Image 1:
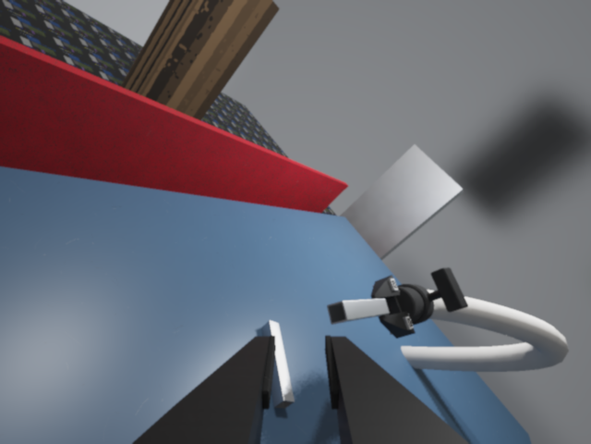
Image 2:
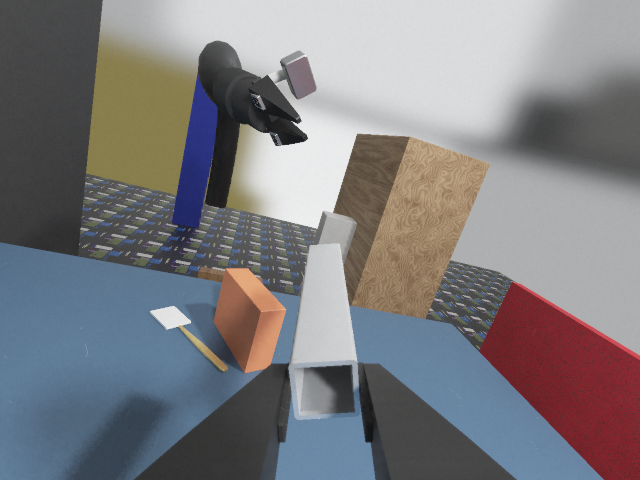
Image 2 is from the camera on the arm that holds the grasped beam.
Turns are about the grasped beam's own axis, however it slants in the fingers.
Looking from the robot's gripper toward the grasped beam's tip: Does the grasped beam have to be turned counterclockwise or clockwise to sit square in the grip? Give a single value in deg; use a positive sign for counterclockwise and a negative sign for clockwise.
-4
